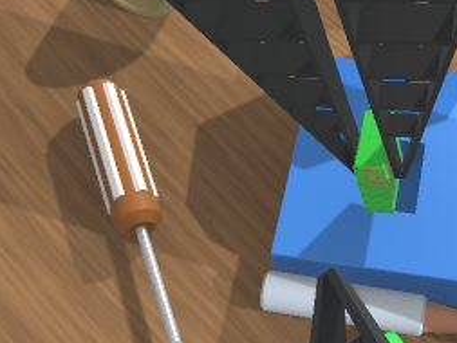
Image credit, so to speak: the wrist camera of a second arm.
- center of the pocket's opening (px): [396, 174]
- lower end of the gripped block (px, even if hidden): [384, 186]
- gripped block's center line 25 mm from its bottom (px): [373, 140]
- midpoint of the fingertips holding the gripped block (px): [381, 170]
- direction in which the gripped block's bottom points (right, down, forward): [0.16, 0.47, 0.87]
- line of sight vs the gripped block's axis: 31°
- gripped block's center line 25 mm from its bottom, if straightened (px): [386, 142]
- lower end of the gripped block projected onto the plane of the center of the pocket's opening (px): [384, 200]
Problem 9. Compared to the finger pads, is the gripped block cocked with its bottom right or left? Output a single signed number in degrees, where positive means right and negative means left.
0
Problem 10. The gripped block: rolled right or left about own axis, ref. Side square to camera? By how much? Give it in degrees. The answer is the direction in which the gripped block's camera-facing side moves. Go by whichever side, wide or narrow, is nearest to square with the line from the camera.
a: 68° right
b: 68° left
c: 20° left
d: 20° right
c
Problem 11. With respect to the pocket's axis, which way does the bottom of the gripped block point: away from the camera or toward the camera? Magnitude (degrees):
toward, 1°
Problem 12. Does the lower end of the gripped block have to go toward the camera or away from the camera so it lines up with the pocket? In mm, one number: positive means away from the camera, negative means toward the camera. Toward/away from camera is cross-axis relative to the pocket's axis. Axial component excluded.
9.7
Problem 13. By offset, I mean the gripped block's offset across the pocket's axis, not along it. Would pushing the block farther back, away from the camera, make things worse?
No
